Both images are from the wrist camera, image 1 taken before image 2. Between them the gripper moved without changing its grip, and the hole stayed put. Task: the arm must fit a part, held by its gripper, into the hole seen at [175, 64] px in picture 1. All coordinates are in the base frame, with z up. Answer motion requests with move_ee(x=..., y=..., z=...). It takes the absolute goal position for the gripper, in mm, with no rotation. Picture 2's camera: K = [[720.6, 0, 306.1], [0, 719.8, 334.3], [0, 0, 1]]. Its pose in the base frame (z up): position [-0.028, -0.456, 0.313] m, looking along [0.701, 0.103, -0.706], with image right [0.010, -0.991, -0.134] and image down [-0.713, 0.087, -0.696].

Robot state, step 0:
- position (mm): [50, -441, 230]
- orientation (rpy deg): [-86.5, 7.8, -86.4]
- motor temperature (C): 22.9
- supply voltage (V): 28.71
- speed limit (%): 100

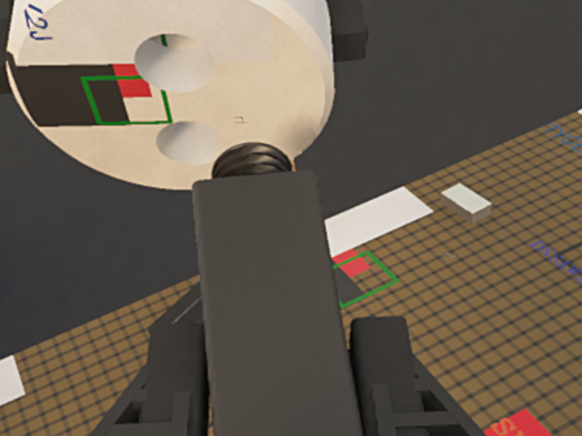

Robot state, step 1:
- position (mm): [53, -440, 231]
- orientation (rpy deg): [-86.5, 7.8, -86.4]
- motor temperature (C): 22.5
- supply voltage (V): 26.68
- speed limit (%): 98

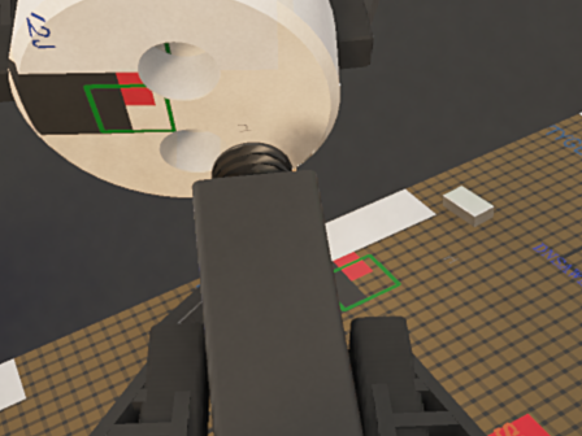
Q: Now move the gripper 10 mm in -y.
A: move_ee(x=53, y=-450, z=231)
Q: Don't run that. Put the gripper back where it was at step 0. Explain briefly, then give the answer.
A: Now at [53, -440, 231]
Move by [-3, -1, -1]
x: 53 - 3 = 50
y: -440 - 1 = -441
z: 231 - 1 = 230
So: move_ee(x=50, y=-441, z=230)
